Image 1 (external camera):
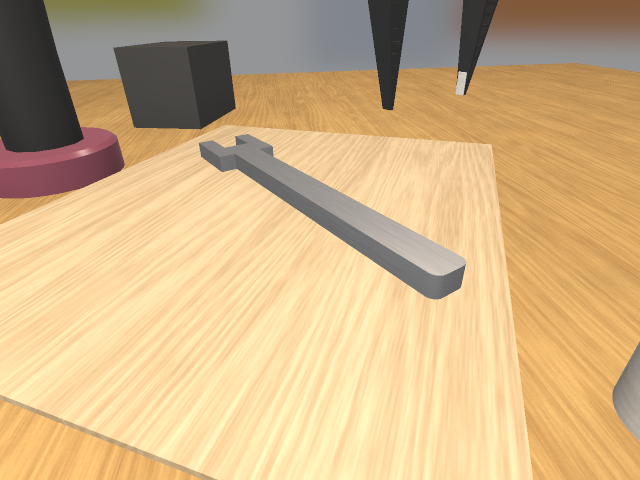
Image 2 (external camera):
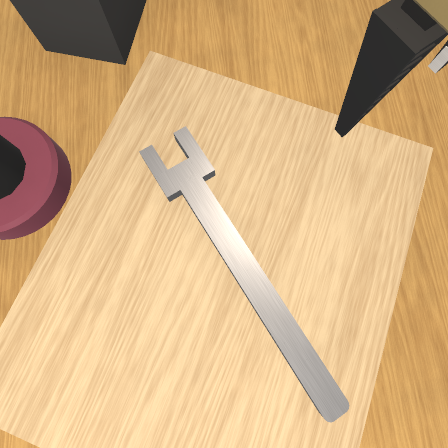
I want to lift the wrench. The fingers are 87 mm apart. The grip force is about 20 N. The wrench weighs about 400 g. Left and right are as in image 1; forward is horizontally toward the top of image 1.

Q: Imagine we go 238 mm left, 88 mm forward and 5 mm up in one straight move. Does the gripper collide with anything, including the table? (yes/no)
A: yes
